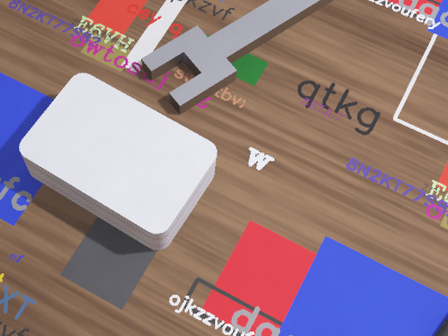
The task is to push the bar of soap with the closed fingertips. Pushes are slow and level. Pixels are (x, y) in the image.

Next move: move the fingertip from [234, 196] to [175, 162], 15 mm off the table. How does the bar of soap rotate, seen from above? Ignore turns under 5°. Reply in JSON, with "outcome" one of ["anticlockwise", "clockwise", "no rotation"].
{"outcome": "anticlockwise"}
